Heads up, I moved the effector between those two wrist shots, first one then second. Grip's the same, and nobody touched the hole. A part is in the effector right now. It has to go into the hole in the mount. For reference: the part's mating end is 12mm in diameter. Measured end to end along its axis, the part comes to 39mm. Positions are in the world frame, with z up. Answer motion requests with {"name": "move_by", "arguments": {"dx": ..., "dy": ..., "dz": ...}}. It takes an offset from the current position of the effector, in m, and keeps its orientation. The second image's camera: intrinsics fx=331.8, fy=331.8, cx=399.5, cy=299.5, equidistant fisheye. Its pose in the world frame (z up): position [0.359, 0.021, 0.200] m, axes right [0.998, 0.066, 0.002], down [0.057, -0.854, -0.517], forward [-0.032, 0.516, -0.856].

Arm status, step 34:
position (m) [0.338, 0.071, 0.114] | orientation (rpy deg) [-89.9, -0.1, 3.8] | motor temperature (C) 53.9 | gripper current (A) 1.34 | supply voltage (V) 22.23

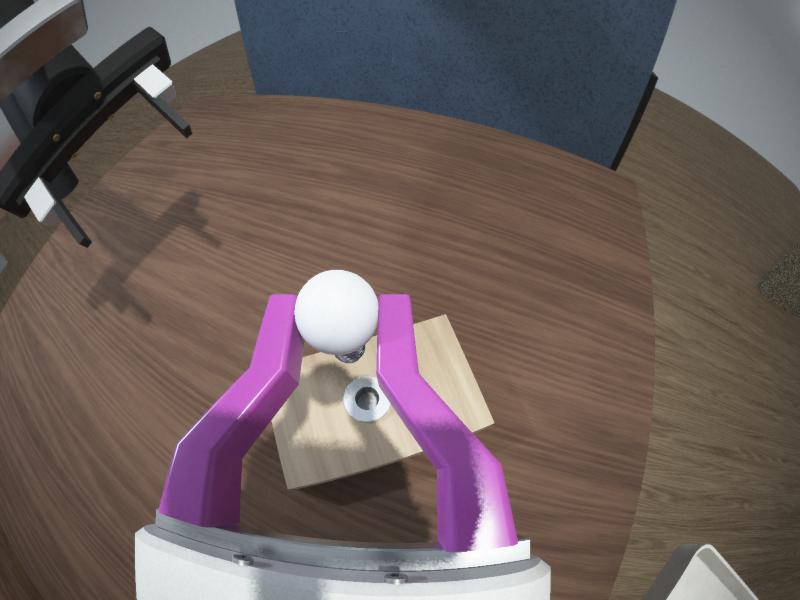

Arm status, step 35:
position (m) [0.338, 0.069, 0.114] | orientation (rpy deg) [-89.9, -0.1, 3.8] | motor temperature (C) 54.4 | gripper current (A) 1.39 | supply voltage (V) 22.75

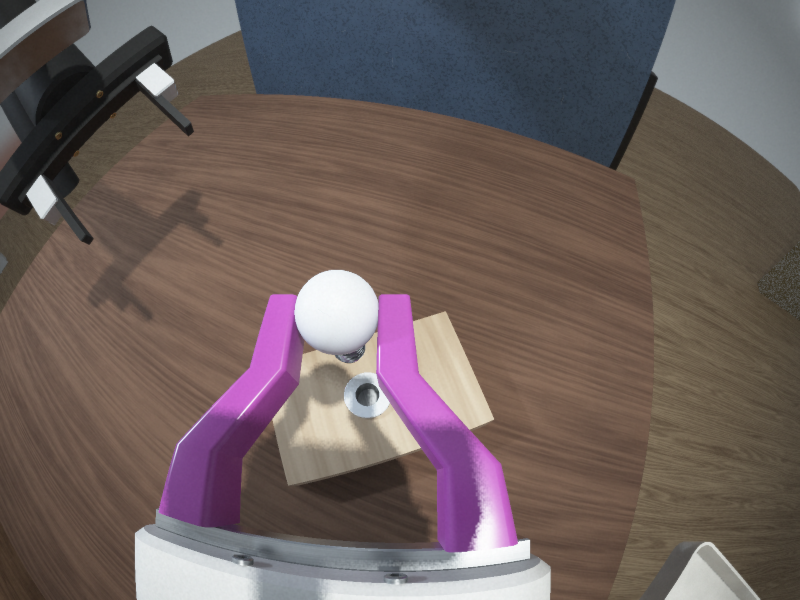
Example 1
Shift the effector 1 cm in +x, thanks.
{"name": "move_by", "arguments": {"dx": 0.010, "dy": 0.000, "dz": 0.000}}
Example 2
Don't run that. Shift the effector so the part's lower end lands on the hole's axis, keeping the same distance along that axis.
{"name": "move_by", "arguments": {"dx": 0.000, "dy": 0.002, "dz": 0.000}}
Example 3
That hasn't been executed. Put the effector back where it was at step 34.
{"name": "move_by", "arguments": {"dx": 0.000, "dy": 0.002, "dz": 0.000}}
